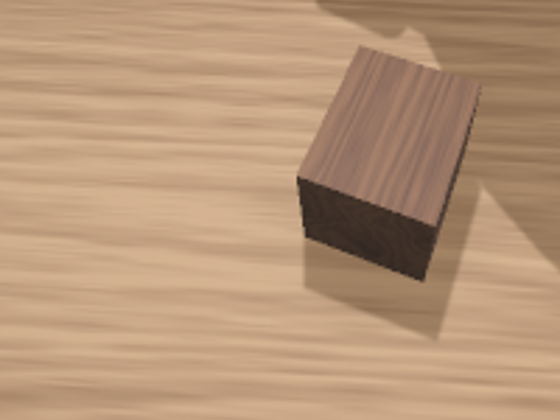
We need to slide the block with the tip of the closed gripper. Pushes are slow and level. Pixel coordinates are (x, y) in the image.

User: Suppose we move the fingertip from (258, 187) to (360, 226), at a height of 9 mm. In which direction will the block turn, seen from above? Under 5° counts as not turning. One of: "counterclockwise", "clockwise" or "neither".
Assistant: counterclockwise
